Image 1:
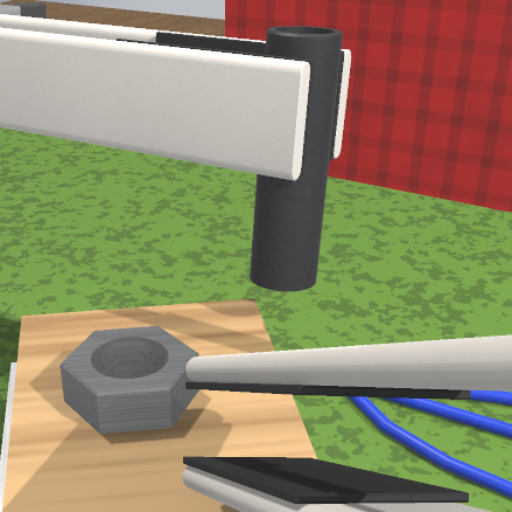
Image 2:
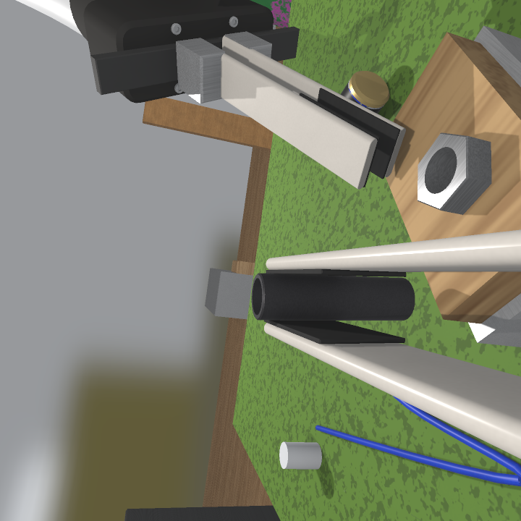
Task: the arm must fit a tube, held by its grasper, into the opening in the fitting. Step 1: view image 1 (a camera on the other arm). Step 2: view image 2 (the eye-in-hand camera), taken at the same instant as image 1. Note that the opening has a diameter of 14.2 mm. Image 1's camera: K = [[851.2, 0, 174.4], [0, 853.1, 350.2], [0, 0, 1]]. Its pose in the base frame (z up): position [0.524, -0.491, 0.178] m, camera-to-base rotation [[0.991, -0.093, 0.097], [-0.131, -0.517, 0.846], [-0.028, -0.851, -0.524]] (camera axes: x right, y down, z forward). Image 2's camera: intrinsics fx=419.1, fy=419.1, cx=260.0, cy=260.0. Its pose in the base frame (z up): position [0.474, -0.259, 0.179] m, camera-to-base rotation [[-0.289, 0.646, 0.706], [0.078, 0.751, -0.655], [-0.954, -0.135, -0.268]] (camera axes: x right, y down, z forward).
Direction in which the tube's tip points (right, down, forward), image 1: [-0.02, 0.89, 0.46]
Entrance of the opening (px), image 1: (129, 357)
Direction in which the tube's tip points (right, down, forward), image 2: [0.96, 0.04, 0.27]
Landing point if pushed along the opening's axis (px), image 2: (403, 299)
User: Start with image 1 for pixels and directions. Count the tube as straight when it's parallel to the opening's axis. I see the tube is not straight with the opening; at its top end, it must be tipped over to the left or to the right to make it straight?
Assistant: It must be tipped to the left.
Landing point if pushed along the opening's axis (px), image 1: (282, 282)
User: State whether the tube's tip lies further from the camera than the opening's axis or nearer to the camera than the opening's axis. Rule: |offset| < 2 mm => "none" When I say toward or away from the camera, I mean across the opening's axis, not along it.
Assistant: Further
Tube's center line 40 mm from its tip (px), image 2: (285, 297)
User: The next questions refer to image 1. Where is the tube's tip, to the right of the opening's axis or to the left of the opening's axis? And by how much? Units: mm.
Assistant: Right, 29.9 mm
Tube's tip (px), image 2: (401, 299)
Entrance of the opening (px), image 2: (439, 170)
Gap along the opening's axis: 0.8 mm
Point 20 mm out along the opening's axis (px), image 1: (123, 256)
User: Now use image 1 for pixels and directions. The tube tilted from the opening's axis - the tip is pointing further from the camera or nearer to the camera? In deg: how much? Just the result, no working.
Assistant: Nearer, 5 deg
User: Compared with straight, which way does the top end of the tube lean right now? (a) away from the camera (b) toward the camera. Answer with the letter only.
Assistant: a
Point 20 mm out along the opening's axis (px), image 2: (382, 157)
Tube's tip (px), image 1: (282, 278)
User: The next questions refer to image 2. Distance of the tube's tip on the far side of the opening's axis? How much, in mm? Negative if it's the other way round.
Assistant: 3.7
